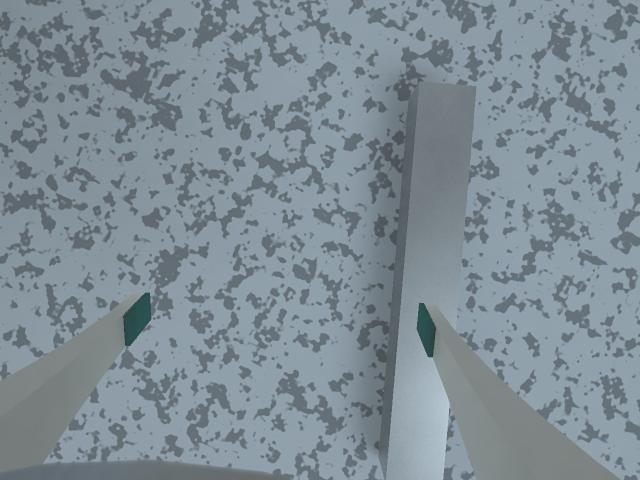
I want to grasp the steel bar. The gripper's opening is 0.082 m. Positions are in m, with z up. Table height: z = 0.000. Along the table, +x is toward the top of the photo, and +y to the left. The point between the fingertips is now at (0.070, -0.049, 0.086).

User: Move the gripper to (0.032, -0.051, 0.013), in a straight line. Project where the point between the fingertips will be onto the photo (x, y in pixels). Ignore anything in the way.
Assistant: (301, 371)

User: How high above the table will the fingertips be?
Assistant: 0.013 m

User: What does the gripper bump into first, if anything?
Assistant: The steel bar

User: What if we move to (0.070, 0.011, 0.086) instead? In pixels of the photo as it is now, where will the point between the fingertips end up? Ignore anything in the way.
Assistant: (90, 310)

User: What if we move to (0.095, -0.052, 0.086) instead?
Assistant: (296, 230)

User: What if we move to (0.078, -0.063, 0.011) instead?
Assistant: (326, 268)

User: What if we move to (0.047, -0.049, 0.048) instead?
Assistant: (291, 357)
